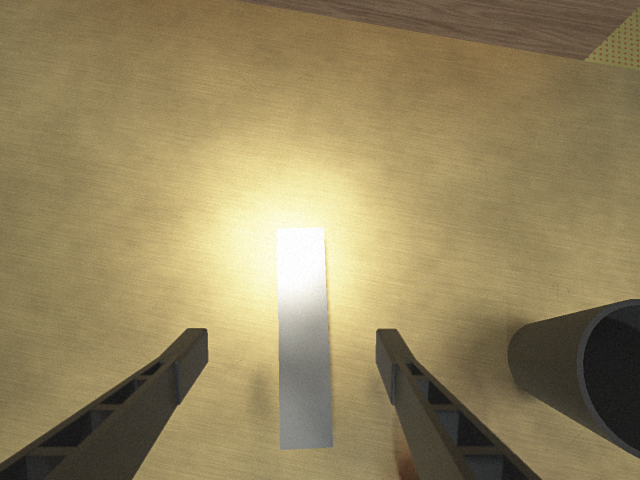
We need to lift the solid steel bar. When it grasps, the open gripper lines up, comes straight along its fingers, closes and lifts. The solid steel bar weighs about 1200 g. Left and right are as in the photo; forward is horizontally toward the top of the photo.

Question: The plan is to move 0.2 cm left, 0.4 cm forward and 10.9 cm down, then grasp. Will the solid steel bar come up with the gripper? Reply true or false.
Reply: true

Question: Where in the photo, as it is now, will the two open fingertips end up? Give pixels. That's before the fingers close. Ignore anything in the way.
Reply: [249, 330] and [348, 331]

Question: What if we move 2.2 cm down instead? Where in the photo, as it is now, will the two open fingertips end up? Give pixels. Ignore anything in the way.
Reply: [220, 342] and [367, 343]
